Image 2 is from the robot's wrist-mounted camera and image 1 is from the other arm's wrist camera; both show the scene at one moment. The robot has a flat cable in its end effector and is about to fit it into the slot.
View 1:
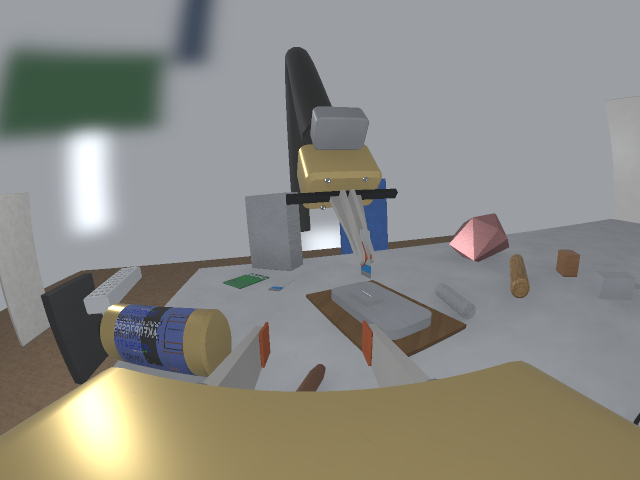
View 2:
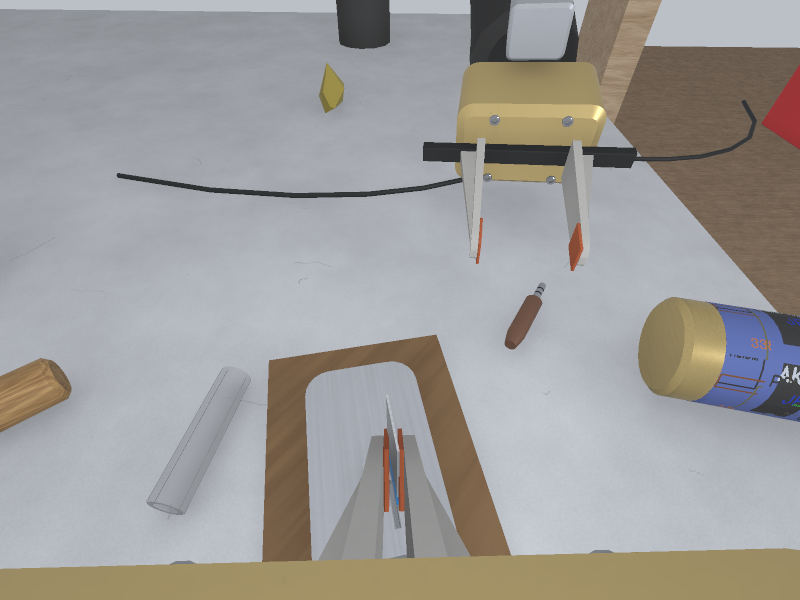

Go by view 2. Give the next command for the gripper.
It's lined up and straight, so slide it straight in.

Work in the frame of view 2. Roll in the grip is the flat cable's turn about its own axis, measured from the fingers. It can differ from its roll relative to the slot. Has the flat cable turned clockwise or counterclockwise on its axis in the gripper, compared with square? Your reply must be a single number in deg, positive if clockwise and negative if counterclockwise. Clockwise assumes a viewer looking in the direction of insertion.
-10
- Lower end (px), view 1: [365, 276]
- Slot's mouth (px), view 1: [366, 294]
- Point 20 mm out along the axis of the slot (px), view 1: [365, 269]
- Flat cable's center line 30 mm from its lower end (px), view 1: [365, 238]
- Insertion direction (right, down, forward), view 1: [0.06, 0.98, 0.17]
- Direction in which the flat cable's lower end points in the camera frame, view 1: [0.06, 0.98, 0.18]
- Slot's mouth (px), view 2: [393, 502]
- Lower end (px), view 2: [393, 484]
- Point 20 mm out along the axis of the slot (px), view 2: [393, 477]
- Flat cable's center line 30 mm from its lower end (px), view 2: [392, 435]
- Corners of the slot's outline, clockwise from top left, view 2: [387, 479], [392, 479], [400, 526], [395, 528]
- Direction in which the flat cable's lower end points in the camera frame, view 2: [-0.01, 0.70, 0.72]
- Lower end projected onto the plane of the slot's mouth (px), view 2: [393, 502]
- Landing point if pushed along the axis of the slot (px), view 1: [366, 294]
